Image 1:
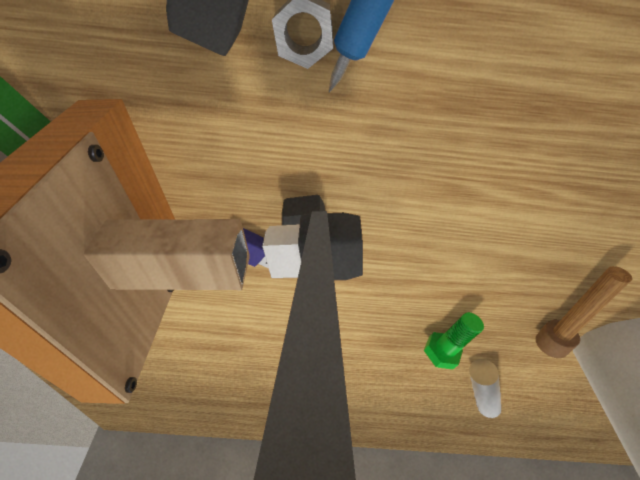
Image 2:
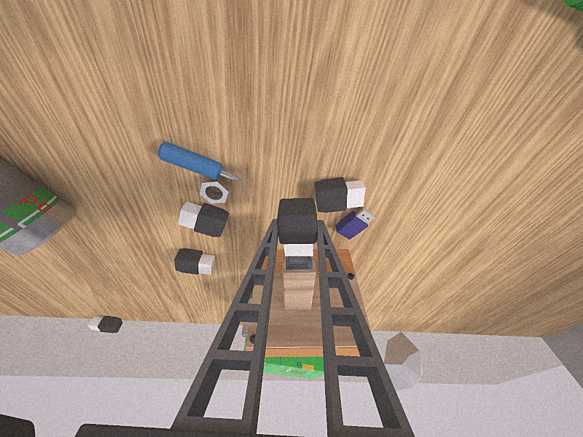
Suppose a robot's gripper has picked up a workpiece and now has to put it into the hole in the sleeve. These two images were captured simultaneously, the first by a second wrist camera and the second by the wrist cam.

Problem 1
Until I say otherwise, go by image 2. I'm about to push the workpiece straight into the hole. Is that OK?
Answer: No. Tilt the workpiece's back end 4° to the right, pivoting on its tip. Twist it 3° anticlockwise, as seen from its back end. Shift the workpiece 3 mm nearer to the camera. Then push it straight in.
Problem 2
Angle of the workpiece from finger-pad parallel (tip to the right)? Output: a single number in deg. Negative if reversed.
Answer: +4
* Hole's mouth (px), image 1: [240, 254]
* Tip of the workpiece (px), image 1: [269, 249]
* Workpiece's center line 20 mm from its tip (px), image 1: [321, 247]
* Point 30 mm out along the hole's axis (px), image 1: [319, 255]
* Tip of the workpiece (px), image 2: [299, 247]
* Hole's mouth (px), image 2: [298, 260]
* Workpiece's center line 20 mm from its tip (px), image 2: [297, 225]
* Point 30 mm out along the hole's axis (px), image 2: [300, 229]
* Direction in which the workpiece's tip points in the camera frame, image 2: [0.06, 0.74, 0.67]
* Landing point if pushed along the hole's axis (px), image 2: [298, 257]
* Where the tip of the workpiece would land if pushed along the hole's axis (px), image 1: [242, 249]
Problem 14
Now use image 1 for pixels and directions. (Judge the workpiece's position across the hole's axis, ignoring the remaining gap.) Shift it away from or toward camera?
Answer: Toward
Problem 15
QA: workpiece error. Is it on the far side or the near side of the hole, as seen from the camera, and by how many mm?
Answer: Far side, 2 mm
